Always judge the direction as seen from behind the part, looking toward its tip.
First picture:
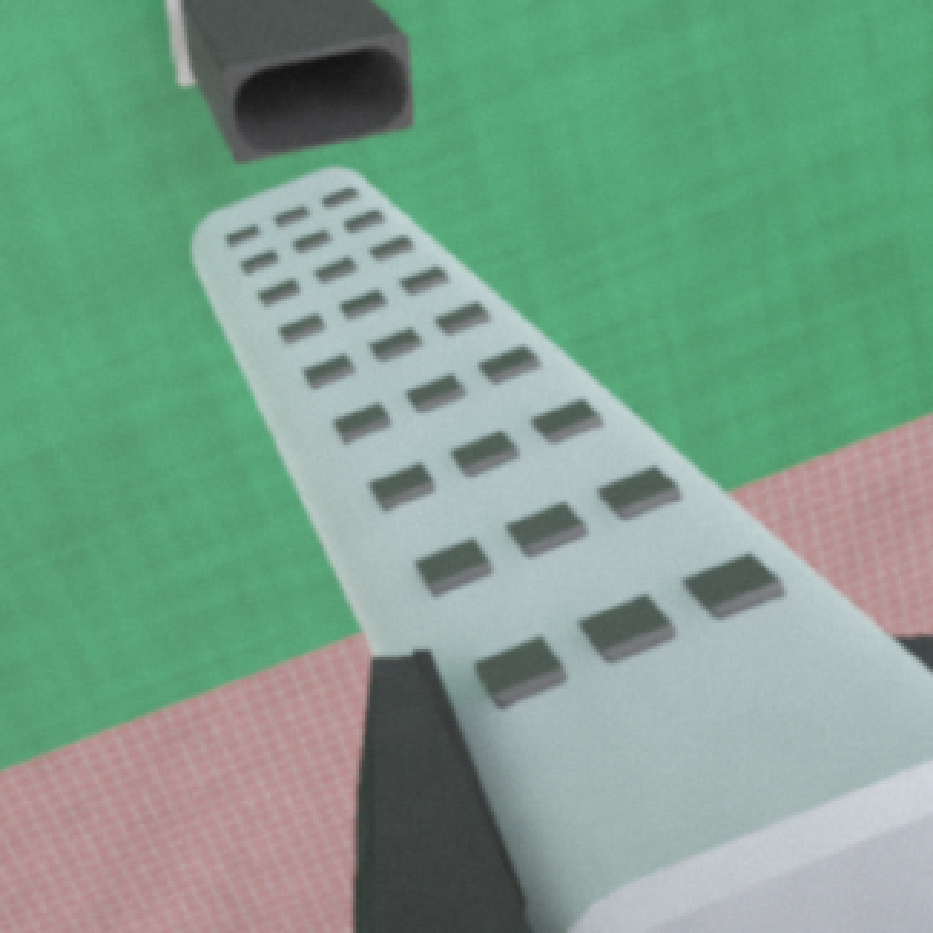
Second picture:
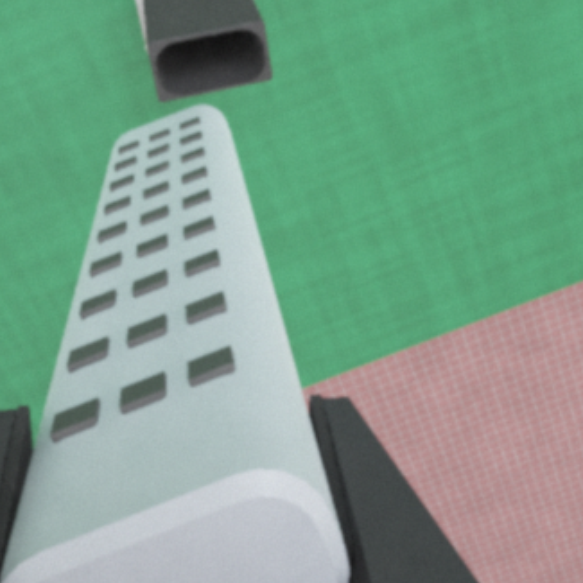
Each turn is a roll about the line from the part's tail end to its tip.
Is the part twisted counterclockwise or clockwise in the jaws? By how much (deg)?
20° counterclockwise
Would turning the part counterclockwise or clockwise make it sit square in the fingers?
clockwise
